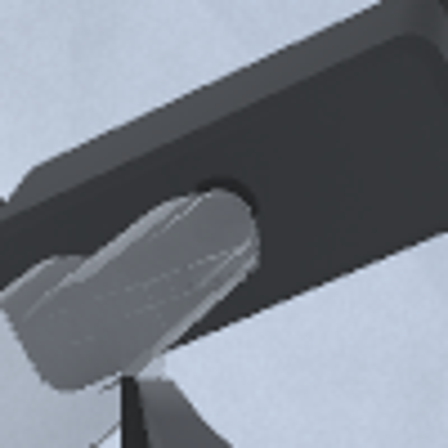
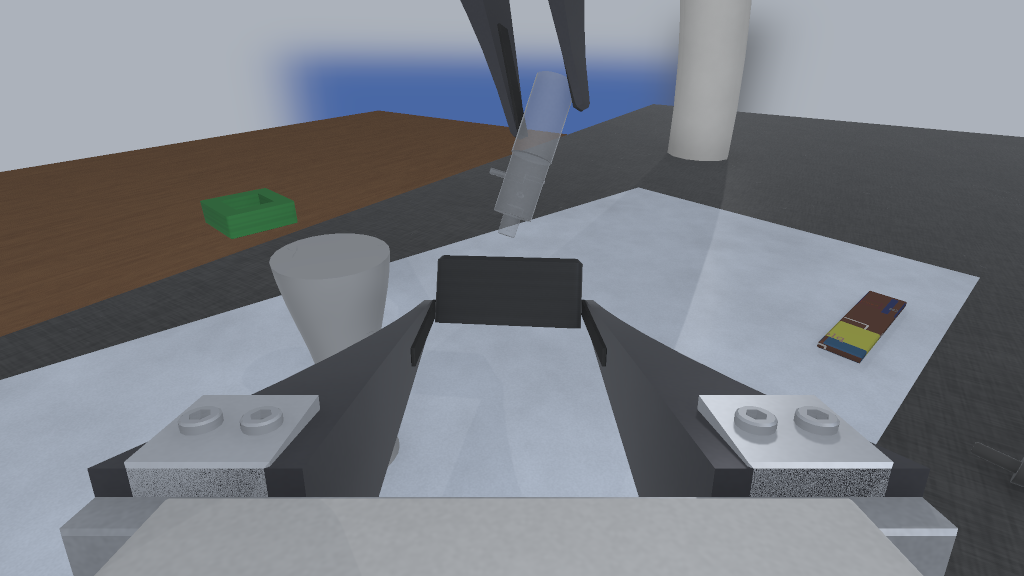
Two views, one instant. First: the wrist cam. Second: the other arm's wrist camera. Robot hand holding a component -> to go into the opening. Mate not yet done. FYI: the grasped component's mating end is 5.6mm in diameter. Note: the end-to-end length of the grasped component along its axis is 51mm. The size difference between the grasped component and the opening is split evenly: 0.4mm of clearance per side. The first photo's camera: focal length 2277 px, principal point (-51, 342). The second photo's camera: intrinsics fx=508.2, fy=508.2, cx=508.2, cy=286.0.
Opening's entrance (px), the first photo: (221, 211)
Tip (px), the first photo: (224, 221)
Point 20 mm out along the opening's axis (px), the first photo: (189, 286)
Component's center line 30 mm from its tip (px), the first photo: (58, 360)
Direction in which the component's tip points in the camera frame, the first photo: [0.50, -0.38, 0.78]
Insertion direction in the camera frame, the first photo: [0.24, -0.34, 0.91]
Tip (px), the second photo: (505, 235)
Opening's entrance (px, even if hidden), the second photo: (510, 259)
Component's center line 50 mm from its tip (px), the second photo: (555, 83)
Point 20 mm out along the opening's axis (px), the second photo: (513, 196)
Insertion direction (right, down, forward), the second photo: [-0.04, 1.00, -0.06]
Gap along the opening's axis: 7.4 mm
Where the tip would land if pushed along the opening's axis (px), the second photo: (505, 258)
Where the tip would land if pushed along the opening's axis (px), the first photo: (235, 196)
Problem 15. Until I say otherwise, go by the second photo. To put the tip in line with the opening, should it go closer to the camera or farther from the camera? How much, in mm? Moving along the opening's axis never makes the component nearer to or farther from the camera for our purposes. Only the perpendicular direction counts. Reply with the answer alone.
Farther, 0.6 mm
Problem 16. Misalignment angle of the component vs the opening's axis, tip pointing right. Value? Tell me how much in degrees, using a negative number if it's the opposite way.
-16
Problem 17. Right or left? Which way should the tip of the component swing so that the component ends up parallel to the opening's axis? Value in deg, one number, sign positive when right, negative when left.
16
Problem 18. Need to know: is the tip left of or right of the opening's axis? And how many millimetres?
Left, 1.8 mm
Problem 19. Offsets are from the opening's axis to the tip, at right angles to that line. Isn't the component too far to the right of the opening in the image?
No
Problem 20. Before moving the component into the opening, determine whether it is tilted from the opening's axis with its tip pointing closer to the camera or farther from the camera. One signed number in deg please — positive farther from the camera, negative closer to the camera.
6
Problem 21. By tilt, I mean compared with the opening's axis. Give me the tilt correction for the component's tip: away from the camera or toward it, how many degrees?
Toward the camera, 6°
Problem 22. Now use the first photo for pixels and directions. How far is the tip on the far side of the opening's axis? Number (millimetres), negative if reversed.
-1.8
